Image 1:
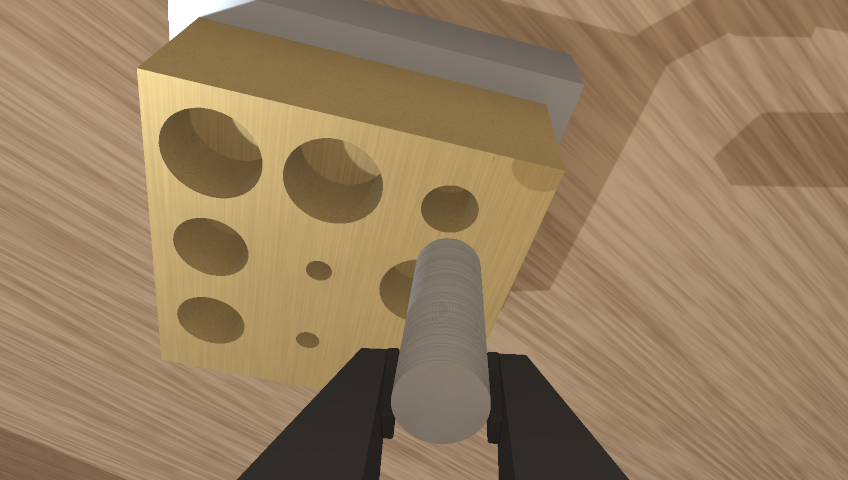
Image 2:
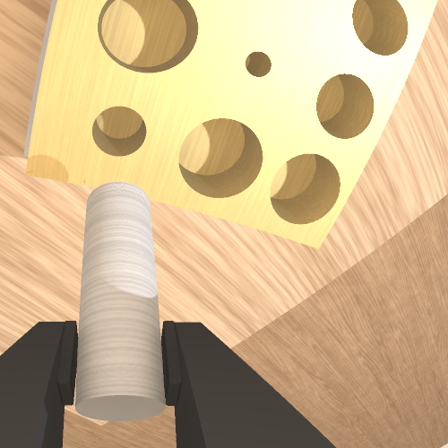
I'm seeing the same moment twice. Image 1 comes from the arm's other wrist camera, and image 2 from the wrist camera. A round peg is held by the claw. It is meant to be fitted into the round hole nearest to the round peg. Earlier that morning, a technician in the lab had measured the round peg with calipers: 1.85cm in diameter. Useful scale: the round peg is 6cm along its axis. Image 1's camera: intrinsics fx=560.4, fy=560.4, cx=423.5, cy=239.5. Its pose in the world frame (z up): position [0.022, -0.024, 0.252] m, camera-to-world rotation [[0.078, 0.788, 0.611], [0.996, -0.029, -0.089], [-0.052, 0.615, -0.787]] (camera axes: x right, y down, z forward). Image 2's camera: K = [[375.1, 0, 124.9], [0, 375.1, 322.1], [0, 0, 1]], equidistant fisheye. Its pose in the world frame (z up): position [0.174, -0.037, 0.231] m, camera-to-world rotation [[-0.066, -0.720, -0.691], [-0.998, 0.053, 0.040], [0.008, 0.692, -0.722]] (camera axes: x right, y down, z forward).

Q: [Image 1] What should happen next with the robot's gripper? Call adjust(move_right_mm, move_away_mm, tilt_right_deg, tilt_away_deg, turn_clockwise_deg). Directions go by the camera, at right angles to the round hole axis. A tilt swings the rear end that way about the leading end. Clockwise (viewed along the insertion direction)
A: adjust(0.0, 10.9, 1, 16, 0)
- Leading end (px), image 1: (448, 268)
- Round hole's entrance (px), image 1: (449, 209)
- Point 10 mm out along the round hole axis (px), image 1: (449, 226)
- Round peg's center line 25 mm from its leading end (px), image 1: (445, 311)
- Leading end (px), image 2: (118, 205)
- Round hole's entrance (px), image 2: (119, 131)
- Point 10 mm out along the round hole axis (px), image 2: (119, 138)
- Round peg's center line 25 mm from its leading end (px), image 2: (118, 273)
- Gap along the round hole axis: 44.7 mm
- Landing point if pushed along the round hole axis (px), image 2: (119, 157)
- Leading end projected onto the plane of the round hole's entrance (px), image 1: (450, 183)
